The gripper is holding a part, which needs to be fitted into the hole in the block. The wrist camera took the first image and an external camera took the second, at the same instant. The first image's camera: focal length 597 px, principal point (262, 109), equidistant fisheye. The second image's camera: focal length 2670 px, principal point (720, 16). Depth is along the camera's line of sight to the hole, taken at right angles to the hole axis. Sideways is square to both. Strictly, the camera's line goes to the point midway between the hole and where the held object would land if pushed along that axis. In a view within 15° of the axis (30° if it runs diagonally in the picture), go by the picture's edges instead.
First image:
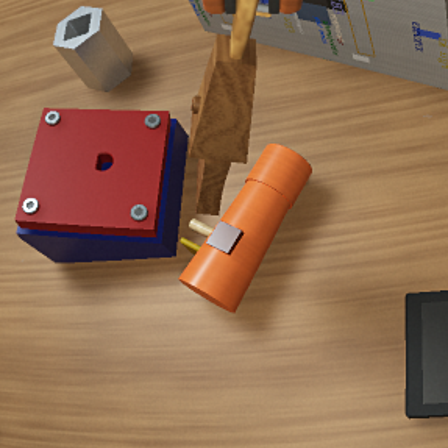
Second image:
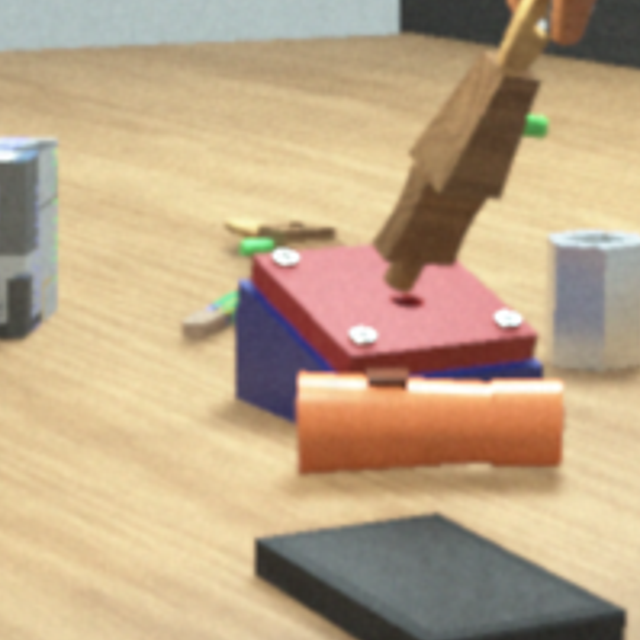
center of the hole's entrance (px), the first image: (103, 161)
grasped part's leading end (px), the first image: (204, 204)
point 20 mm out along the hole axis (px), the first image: (90, 130)
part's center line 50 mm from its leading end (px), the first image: (232, 70)
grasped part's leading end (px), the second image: (397, 284)
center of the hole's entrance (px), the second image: (407, 300)
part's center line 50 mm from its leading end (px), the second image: (499, 89)
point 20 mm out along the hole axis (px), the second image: (421, 222)
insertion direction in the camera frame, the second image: [-0.20, 0.93, 0.32]
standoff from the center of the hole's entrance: 2.79 cm
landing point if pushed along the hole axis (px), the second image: (376, 400)
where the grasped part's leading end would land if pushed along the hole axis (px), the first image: (211, 243)
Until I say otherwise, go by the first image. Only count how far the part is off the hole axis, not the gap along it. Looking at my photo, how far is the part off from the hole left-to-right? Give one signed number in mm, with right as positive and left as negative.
+26.9 mm
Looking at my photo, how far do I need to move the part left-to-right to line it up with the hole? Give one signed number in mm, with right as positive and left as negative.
-26.9 mm
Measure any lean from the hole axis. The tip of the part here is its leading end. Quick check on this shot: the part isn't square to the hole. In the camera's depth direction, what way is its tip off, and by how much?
Toward the camera, 7°
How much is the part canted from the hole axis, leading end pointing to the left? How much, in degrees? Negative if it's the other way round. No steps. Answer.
14
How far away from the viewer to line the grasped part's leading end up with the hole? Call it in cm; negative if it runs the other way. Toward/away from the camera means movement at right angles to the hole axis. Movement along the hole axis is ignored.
4.33
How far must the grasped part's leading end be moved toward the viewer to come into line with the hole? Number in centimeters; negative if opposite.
-4.33
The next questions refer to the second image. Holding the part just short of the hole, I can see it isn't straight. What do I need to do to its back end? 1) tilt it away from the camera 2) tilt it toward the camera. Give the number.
1
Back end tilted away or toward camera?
toward
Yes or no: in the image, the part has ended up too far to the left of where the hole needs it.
Yes
